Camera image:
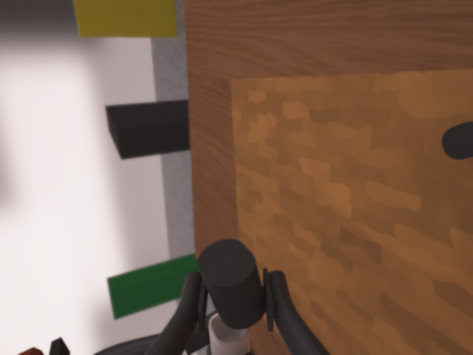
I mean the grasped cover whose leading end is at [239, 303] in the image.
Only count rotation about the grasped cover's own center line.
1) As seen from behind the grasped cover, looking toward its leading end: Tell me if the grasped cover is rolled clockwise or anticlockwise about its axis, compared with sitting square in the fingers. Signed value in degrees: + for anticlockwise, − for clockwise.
29
